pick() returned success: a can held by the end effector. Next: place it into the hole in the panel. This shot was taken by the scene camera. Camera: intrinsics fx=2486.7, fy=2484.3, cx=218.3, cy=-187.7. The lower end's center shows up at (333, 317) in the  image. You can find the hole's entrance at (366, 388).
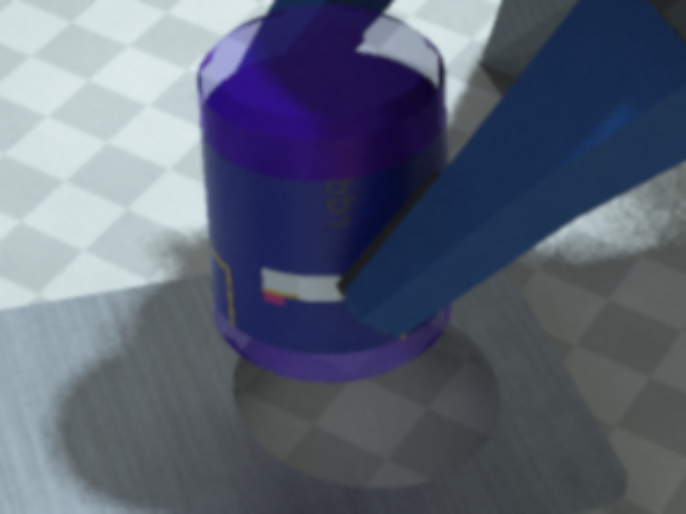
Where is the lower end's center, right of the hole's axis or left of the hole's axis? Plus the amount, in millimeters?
5.2 mm left

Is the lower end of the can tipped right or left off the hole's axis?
Right

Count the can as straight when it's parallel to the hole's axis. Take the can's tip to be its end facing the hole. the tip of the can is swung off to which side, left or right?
right

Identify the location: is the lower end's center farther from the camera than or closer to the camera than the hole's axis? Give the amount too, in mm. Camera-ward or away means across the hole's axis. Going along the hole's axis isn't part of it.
4.6 mm closer

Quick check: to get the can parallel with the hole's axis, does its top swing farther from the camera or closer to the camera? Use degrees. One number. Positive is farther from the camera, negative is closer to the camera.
-5.3
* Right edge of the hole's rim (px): (500, 401)
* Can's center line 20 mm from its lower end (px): (326, 191)

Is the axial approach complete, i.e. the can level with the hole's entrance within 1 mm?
No
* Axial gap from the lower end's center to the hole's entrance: 16.4 mm
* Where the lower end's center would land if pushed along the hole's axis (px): (326, 407)
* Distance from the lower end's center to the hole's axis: 7.0 mm
